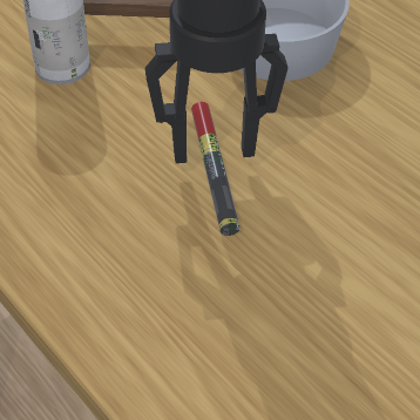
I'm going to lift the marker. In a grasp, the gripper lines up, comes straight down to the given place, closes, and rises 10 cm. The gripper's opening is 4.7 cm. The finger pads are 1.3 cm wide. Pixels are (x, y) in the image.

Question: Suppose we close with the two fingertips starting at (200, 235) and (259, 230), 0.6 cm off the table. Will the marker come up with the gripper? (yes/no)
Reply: yes
